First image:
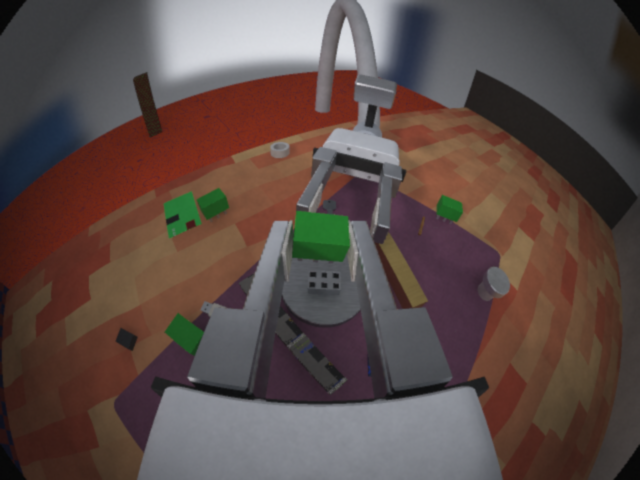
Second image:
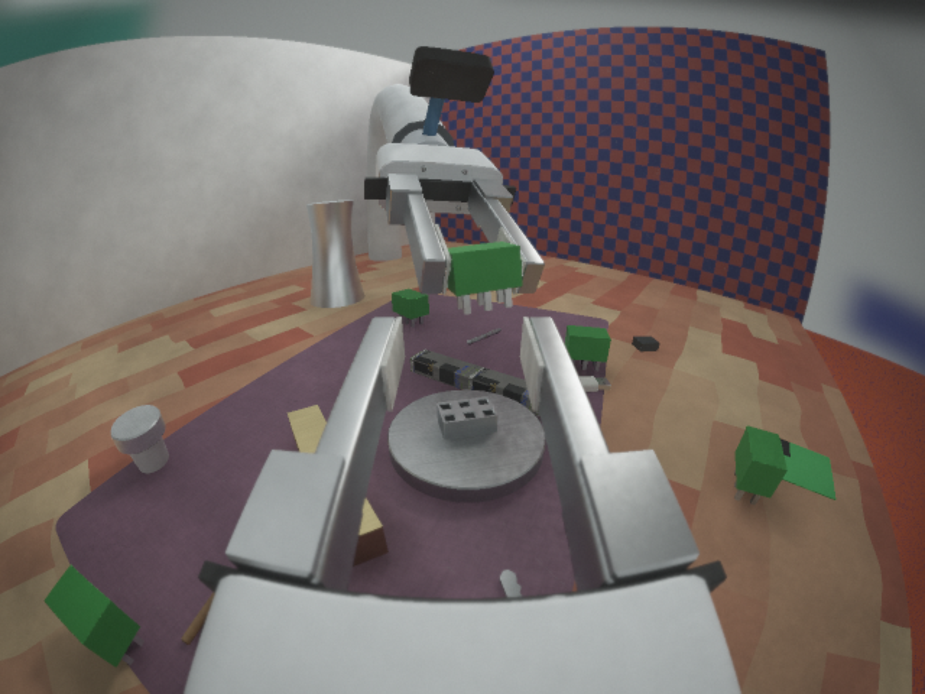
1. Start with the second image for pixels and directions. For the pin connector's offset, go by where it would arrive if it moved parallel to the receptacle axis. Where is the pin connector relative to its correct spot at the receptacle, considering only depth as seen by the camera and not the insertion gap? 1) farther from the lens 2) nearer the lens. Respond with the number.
1
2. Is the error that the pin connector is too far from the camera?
Yes
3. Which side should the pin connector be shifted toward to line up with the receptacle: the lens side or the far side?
the lens side
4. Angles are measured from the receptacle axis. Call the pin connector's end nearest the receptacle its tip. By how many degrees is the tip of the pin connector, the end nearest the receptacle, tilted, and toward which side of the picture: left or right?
6.3° to the right
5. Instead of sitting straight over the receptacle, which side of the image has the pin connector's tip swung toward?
Right
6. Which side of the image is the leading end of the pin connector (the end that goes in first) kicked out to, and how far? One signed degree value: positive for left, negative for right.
-6.3°
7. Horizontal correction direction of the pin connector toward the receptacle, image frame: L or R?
L
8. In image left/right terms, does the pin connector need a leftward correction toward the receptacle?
Yes
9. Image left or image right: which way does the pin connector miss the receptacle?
Image right
